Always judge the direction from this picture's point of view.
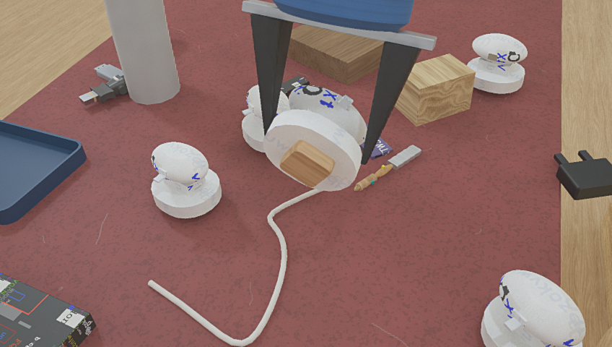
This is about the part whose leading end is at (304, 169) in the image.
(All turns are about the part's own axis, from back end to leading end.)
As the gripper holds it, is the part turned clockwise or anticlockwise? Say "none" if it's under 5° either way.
Clockwise
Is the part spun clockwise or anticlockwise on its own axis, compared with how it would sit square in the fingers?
Clockwise
